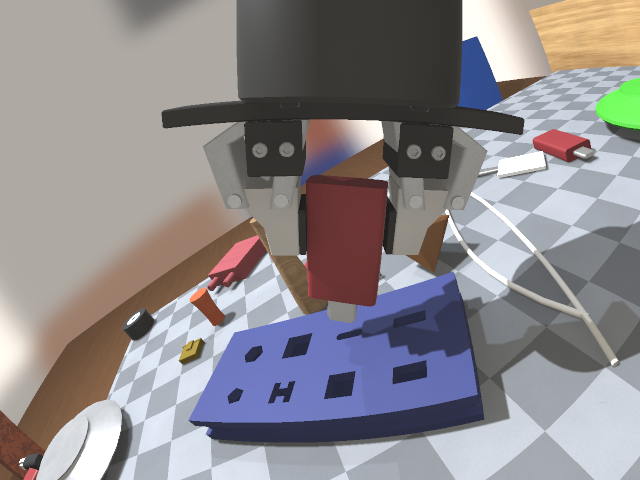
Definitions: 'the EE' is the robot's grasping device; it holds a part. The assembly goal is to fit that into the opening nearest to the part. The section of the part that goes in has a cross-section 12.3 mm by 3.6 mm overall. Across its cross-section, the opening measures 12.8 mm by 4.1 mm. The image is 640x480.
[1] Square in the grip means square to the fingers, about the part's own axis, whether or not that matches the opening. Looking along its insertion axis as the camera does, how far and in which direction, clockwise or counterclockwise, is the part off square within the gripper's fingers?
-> It's 15° clockwise off square in the fingers.
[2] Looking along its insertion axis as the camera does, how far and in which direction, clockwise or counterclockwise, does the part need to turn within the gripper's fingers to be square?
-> It needs to turn 15° counterclockwise in the fingers.
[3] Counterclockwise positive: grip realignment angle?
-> +15°
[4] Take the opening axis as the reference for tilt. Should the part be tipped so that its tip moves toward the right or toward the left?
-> Its tip should move toward the right.
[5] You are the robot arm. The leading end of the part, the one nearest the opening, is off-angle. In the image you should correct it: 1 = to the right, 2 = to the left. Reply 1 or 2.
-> 1
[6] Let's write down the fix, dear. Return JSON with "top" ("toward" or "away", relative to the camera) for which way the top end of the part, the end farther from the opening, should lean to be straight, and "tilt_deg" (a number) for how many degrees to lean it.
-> {"top": "away", "tilt_deg": 11}
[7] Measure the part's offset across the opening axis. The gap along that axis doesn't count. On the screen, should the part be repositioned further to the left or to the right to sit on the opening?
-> It should be repositioned further to the left.
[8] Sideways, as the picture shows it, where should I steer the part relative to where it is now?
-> Further left
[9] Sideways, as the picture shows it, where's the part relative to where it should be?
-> Too far right
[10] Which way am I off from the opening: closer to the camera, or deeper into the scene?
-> Deeper into the scene.
